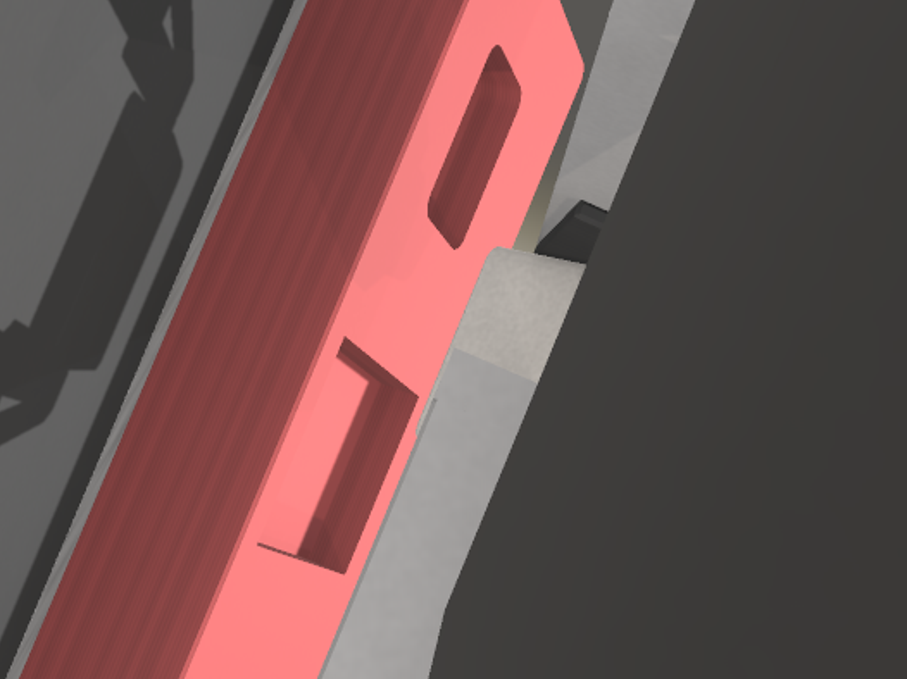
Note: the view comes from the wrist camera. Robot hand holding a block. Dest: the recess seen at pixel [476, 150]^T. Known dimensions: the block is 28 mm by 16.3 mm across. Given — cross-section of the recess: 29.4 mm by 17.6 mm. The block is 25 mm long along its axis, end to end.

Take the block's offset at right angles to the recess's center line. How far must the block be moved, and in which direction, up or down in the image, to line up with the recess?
28.7 mm up

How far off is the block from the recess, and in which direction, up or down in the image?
28.7 mm down

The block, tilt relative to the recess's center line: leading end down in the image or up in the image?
down

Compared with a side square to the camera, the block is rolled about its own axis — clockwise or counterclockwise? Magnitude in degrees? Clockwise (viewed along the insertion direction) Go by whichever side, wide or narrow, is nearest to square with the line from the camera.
clockwise, 12 degrees

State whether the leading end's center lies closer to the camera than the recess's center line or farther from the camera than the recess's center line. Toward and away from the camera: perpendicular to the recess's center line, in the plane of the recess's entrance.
closer

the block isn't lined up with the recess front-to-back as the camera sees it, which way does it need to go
back, away from the camera

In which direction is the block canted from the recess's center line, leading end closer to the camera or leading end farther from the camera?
farther

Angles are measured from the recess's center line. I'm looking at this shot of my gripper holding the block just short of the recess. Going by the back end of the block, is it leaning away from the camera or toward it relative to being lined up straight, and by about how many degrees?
Toward the camera, 10°
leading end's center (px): (477, 360)
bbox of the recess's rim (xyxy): [423, 36, 524, 255]
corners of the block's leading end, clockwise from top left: (491, 245), (538, 291), (465, 468), (412, 436)
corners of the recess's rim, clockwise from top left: (496, 36), (524, 94), (457, 255), (423, 211)
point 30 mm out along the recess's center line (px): (652, 194)
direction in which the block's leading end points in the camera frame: [-0.77, -0.30, 0.56]
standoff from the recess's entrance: 22.9 mm
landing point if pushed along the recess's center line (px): (335, 313)
